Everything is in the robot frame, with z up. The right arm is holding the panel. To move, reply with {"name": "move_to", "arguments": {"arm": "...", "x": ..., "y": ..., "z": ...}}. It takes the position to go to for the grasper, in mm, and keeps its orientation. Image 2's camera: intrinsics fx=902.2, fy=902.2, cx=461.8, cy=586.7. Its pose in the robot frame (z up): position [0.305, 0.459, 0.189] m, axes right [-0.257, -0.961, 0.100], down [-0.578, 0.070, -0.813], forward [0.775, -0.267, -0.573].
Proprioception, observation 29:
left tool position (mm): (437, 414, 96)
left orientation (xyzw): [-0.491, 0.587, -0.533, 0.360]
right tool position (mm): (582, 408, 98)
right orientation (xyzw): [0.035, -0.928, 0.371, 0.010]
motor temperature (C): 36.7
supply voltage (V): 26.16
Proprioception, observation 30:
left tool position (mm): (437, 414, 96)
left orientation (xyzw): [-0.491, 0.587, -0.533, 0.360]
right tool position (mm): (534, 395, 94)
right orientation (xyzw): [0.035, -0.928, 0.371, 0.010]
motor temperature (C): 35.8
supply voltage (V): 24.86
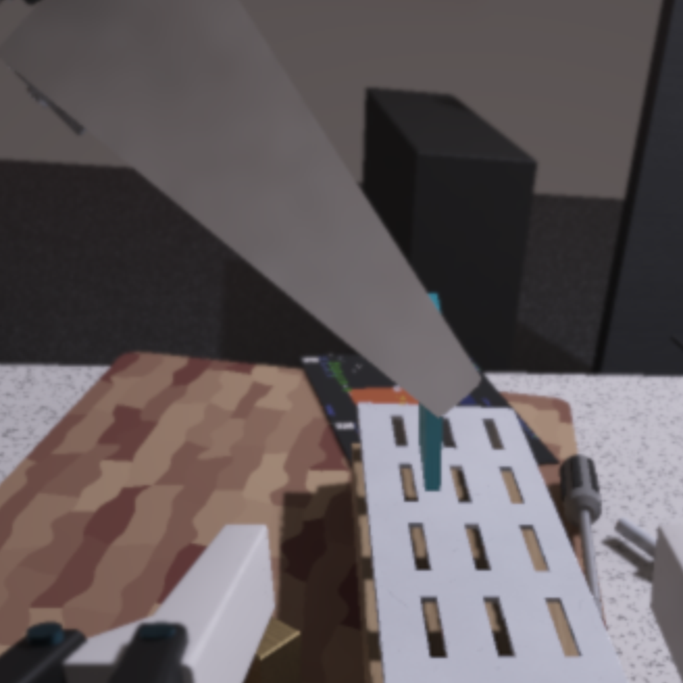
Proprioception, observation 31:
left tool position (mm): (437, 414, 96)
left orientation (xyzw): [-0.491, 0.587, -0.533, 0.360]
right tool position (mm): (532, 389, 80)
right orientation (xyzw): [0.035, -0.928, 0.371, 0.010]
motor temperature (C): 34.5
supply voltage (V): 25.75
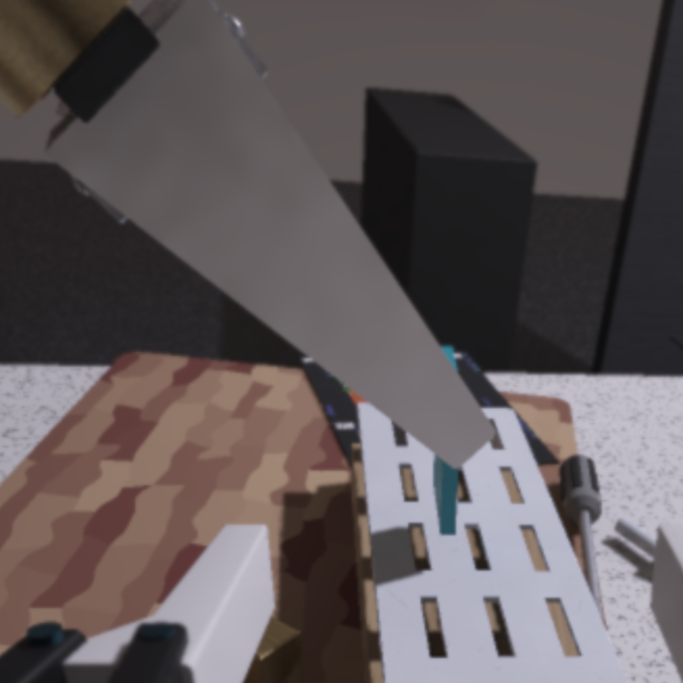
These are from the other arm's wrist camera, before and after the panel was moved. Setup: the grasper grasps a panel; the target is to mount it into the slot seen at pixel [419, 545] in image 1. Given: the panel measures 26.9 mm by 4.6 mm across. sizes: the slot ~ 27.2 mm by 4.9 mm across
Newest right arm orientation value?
[0.035, -0.928, 0.371, 0.010]

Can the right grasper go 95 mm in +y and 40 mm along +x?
{"name": "move_to", "arguments": {"arm": "right", "x": 572, "y": 484, "z": 80}}
